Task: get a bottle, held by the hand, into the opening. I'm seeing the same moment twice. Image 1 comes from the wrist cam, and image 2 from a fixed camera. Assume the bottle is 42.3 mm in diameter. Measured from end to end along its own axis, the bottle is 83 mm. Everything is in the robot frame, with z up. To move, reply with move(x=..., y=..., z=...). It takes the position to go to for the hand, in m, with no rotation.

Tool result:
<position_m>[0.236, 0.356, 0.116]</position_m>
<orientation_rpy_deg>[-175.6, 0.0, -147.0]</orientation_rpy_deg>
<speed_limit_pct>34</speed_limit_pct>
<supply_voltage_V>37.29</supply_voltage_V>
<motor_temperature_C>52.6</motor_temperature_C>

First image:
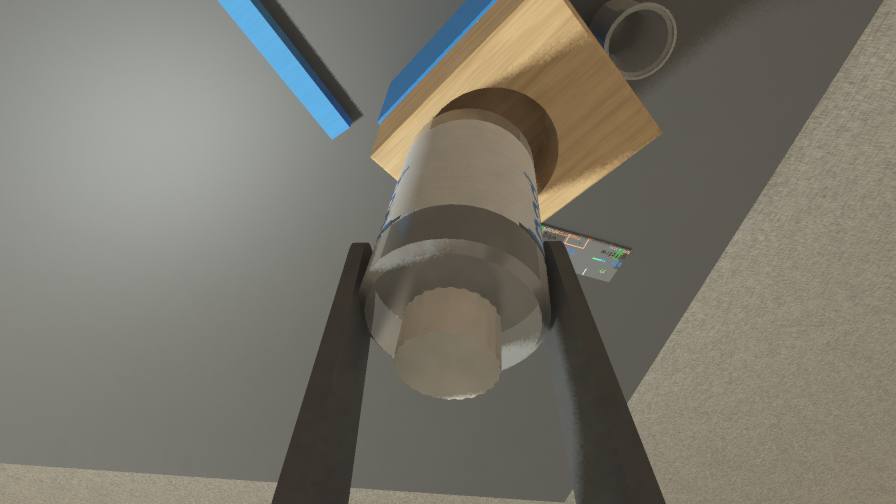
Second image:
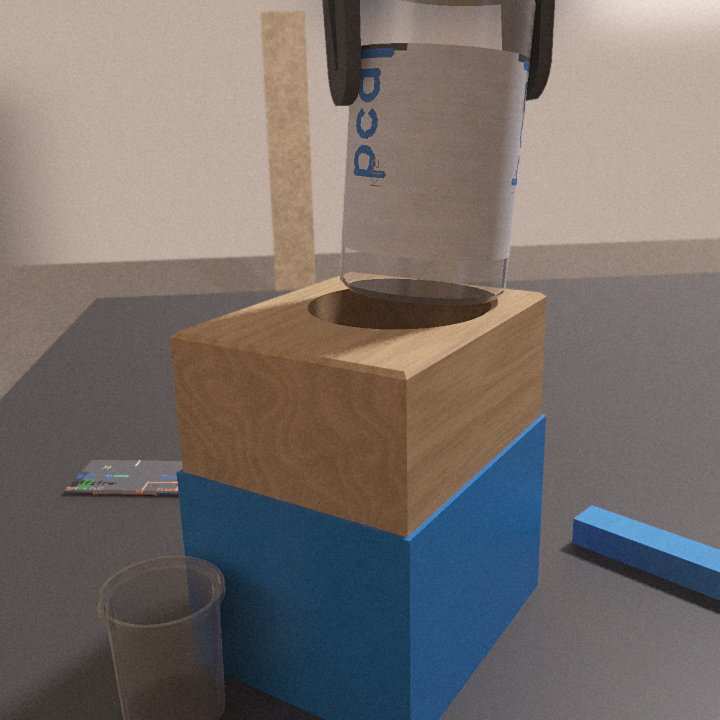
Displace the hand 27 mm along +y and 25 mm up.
move(x=0.236, y=0.383, z=0.141)
